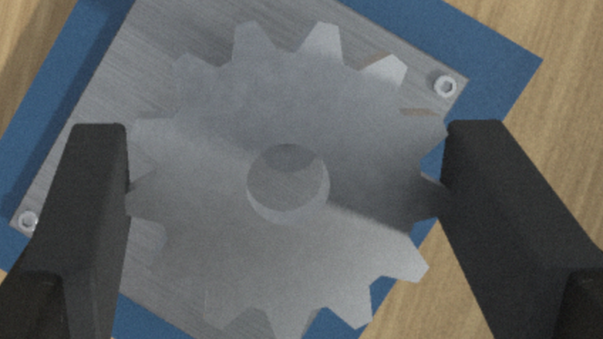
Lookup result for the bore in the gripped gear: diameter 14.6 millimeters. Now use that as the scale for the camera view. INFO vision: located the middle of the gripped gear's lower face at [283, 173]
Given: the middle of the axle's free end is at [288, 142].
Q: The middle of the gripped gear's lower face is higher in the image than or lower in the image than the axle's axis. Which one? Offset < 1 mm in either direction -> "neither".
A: neither

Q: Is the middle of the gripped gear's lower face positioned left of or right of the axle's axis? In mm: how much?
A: Left, 1.7 mm

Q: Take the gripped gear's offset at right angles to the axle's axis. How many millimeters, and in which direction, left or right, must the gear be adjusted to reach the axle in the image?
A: 1.7 mm, right

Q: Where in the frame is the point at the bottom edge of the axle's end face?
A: [287, 172]

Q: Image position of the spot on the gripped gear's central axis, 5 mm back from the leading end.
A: [286, 180]

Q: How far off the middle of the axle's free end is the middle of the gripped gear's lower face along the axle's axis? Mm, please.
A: Hard to tell when looking along the axis: about 11 to 28 mm. A look from the side would help.

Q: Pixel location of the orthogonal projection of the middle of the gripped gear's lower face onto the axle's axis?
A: [292, 172]

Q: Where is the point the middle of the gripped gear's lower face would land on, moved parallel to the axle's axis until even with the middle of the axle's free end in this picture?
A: [280, 142]
